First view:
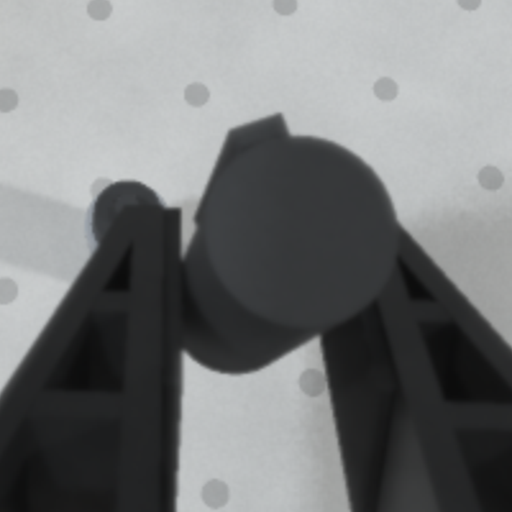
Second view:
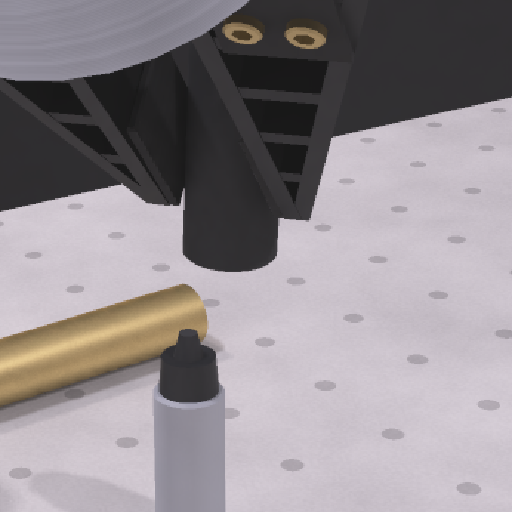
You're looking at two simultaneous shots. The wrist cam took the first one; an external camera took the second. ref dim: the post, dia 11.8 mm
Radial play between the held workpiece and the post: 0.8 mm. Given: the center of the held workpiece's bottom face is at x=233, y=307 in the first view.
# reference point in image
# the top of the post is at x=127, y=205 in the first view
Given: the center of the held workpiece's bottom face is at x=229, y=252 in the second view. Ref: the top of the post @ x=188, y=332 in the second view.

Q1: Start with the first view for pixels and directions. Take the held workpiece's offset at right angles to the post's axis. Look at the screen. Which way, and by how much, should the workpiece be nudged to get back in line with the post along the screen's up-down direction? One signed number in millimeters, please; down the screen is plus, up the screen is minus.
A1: -19 mm
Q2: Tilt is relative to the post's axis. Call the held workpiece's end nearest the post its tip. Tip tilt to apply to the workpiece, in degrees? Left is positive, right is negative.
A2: -2.5°
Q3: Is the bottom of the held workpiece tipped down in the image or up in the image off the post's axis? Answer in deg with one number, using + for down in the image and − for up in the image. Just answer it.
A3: -0.4
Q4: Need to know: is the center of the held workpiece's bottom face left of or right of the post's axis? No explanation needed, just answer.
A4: Right
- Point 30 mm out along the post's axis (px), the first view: x=123, y=150
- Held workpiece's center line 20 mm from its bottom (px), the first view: x=255, y=282
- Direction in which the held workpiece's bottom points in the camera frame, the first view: [-0.06, 0.28, 0.96]
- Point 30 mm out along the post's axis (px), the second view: x=186, y=186
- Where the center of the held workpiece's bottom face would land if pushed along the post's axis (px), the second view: x=229, y=387
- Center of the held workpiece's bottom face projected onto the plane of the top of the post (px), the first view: x=219, y=334
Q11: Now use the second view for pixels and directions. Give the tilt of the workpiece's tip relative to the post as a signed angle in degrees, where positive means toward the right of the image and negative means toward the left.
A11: -2.3°
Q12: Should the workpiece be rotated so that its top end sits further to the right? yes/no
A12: no
